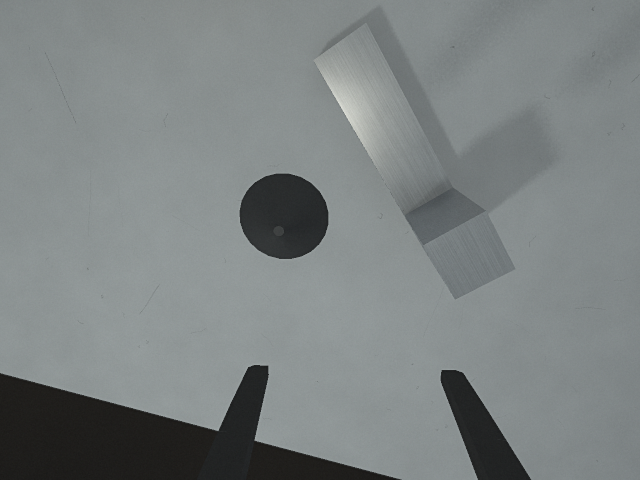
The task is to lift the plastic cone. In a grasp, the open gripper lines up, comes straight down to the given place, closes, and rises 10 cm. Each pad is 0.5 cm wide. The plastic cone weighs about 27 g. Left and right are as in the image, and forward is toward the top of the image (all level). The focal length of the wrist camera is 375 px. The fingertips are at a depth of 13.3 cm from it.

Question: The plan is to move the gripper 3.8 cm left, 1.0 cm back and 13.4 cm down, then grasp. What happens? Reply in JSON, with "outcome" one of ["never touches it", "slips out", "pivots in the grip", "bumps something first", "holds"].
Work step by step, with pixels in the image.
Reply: Open fingertips: (245, 252) and (332, 254)
Their height above the table: 0.2 cm
Way in: clear.
The fingers overlap it by 0.6 cm from their tips.
They meet a corner or a slope.
That's too steep for friction to hold.
Answer: {"outcome": "slips out"}

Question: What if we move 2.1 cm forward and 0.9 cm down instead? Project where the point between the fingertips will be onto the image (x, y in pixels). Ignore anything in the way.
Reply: (354, 307)

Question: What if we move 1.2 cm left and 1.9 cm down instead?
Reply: (321, 339)

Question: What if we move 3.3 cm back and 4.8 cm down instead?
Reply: (346, 362)

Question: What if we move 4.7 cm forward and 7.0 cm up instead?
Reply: (394, 437)
